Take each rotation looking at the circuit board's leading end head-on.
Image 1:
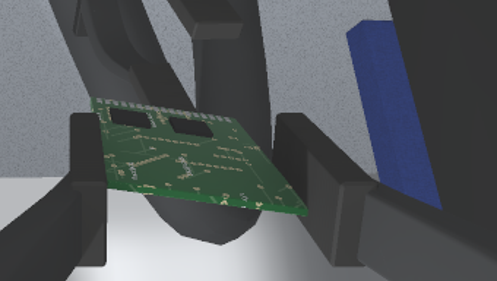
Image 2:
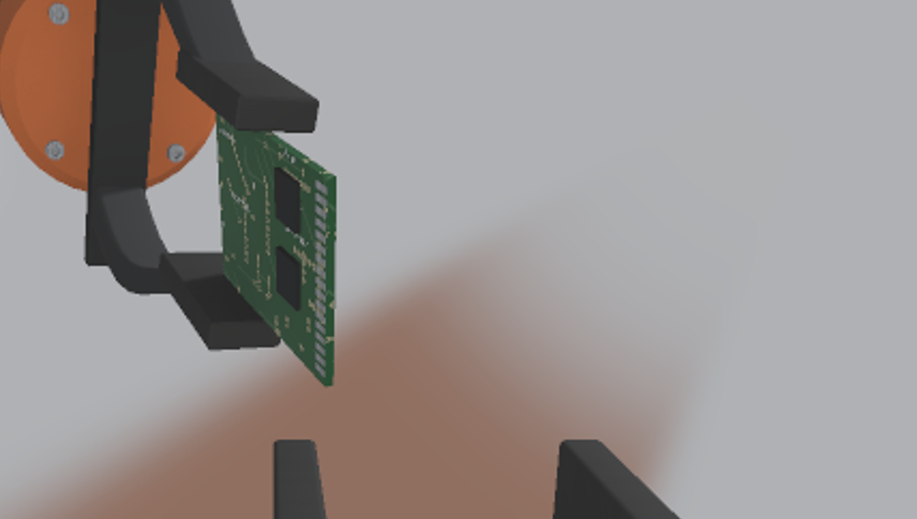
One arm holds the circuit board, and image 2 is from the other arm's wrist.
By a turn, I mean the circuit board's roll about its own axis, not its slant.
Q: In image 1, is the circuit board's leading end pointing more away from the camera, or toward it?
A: Away
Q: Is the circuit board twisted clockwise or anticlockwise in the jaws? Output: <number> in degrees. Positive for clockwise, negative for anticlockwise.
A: -9
